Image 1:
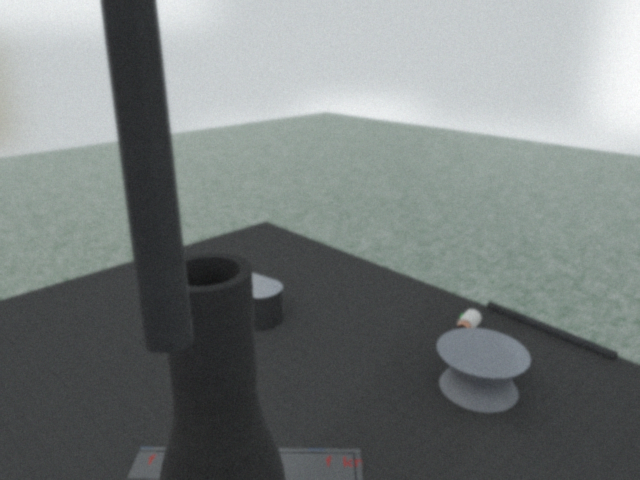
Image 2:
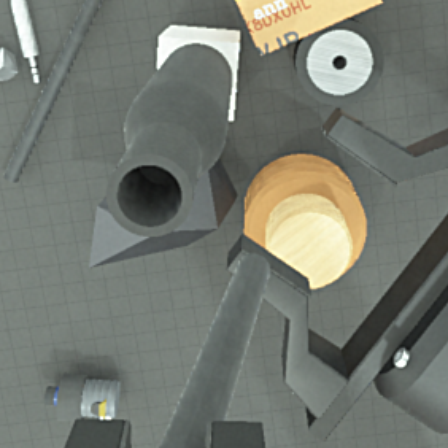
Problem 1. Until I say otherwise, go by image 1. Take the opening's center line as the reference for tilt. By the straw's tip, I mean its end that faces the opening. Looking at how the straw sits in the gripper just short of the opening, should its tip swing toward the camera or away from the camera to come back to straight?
Its tip should swing 9.1° away from the camera.
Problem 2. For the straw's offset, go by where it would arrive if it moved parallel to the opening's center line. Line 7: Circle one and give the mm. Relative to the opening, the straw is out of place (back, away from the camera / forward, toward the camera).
Forward, toward the camera, 28.8 mm
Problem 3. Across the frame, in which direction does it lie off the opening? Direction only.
left
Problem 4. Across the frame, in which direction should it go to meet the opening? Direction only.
right
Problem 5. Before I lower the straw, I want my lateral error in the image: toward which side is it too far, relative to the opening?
The left.
